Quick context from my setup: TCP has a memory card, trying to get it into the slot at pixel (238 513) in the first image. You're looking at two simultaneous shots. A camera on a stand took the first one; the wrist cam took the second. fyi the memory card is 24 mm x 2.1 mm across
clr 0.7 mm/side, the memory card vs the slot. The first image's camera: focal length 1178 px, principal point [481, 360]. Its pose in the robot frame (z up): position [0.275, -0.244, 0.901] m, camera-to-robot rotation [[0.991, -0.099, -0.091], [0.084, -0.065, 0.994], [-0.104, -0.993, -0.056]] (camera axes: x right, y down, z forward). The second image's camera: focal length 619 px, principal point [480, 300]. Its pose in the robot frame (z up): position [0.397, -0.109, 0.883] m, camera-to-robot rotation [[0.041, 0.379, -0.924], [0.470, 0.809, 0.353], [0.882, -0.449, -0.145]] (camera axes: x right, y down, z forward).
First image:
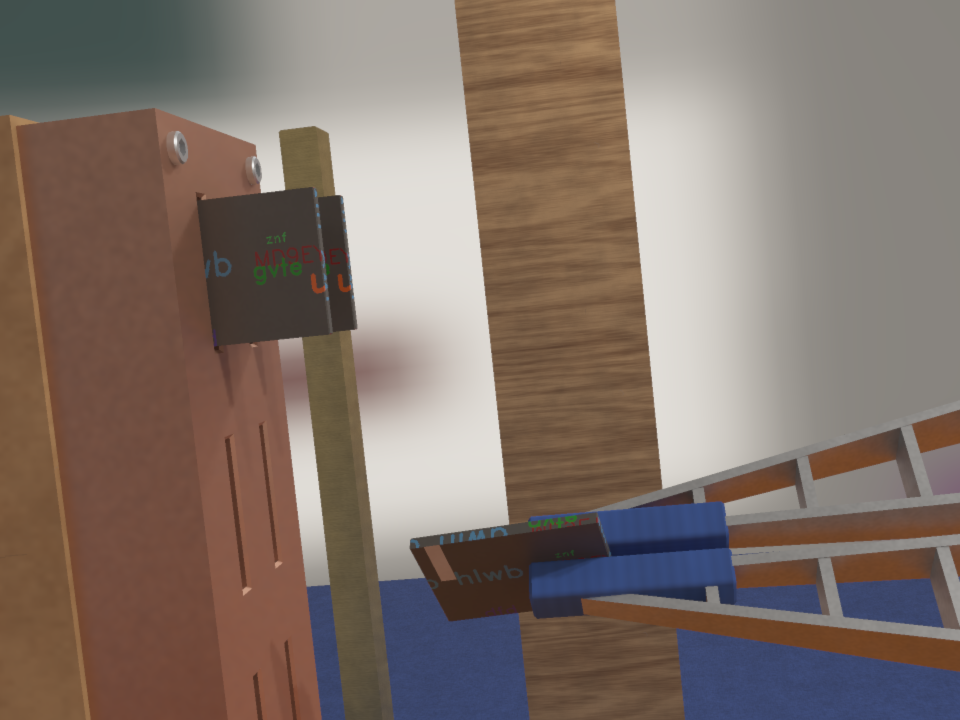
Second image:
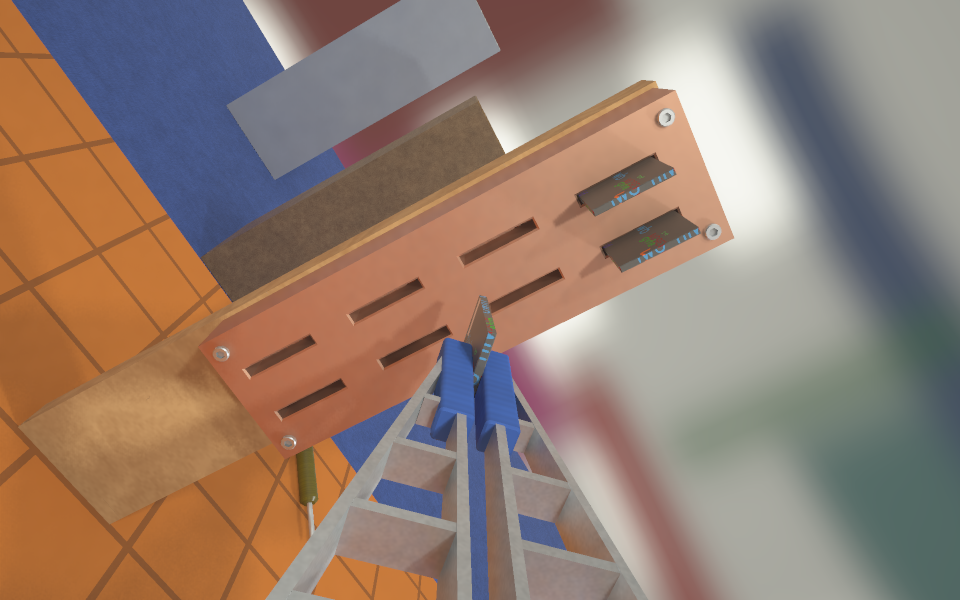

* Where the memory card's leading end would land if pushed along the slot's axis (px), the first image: [271, 593]
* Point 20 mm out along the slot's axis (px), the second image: [501, 262]

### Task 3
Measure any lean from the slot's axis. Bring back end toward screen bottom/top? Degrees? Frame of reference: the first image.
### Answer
Toward screen bottom, 3°
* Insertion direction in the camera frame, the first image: [-0.99, 0.10, 0.12]
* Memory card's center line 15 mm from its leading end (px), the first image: [513, 570]

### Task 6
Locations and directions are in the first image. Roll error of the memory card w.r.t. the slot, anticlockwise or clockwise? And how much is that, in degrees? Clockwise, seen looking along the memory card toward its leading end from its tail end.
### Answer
Anticlockwise, 43 deg
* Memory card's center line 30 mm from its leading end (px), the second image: [474, 378]

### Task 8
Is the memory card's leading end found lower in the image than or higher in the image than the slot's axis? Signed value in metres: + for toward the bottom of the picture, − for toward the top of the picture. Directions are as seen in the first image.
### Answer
0.0140
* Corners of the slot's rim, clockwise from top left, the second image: [459, 257], [532, 218], [537, 228], [464, 266]
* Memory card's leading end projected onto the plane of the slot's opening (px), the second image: [468, 299]
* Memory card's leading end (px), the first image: [429, 581]
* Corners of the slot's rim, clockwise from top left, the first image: [226, 440], [233, 437], [250, 585], [244, 591]
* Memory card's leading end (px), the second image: [469, 336]
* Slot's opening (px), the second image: [497, 242]

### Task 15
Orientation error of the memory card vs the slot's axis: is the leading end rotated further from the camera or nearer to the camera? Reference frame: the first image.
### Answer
Further

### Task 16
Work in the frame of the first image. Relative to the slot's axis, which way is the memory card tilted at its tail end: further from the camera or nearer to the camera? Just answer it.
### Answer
Nearer

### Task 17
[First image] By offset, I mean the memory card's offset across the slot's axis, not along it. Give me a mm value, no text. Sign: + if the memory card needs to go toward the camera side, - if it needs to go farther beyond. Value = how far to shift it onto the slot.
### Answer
15.2

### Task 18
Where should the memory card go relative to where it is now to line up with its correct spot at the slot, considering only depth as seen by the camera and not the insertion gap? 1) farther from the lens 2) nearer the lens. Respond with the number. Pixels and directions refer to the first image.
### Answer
2
